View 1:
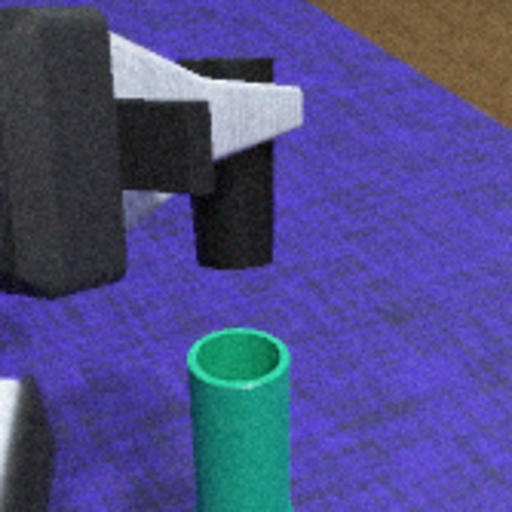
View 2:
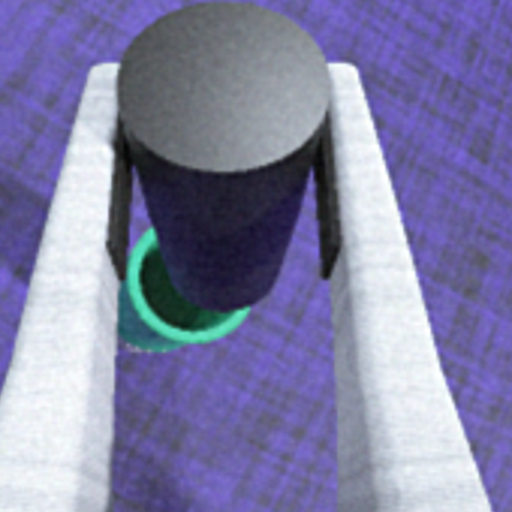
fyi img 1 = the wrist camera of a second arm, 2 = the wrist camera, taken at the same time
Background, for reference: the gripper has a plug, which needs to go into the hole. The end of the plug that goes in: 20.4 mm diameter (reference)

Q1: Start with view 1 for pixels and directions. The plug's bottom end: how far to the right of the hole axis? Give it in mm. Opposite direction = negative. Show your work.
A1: Tip at (235, 261), hole at (238, 356)
Gap along the axis ≈ 27.1 mm
Pushed straight in, it lands at (238, 356)
Its miss has a component of 0.0 px to the left
Scale that way ≈ 4.02 px/mm
Offset = 0.0 / 4.02 = 0.0 mm
Answer: 0.0

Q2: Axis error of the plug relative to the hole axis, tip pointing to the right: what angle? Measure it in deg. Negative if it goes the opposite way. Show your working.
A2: Tip at (235, 261)
30 mm back along its center line: (229, 130)
If it were straight, that would be at (231, 142)
The difference has a component of 2.3 px to the left
At about 4.5 px/mm, that's 2.3 / 4.5 = 0.5 mm
Its tail end leans asin(0.5 / 30) = 1° that way, so its tip points to the right
Answer: 1

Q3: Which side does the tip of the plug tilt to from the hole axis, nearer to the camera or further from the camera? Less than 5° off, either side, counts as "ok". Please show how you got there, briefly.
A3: If it were straight, the plug would be seen about 59° from end-on
It's seen about 79° from end-on
Its tail end leans 79 - 59 = 20° further from the camera, so its tip points nearer to the camera
Answer: Nearer
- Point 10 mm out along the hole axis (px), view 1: (237, 322)
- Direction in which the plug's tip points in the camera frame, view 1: [0.02, 0.94, 0.33]
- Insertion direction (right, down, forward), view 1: [-0.02, 0.78, 0.63]
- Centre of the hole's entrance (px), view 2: (193, 277)
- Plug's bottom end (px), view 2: (223, 258)
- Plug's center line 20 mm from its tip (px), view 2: (223, 199)
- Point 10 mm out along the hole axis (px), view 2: (203, 271)
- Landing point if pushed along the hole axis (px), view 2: (193, 277)
